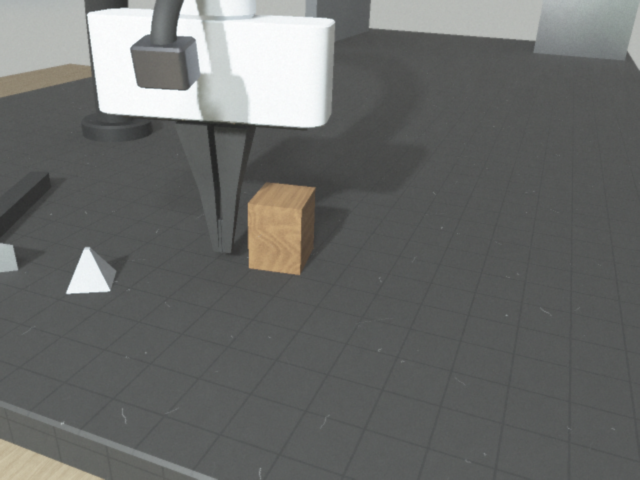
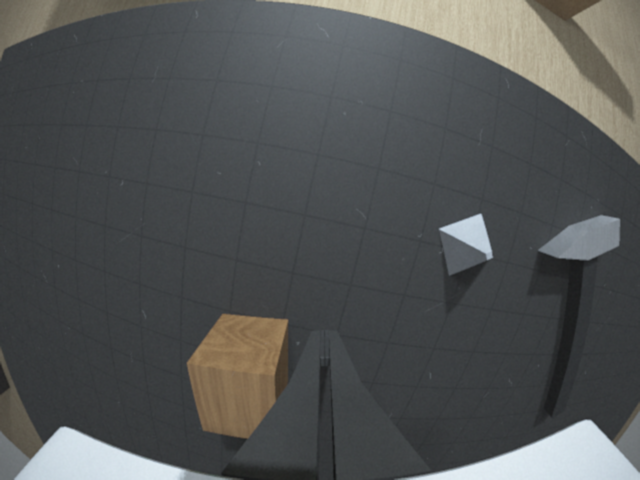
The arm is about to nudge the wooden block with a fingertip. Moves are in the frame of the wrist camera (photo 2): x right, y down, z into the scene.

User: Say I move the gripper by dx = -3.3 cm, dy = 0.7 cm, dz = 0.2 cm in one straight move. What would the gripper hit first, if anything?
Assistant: The wooden block
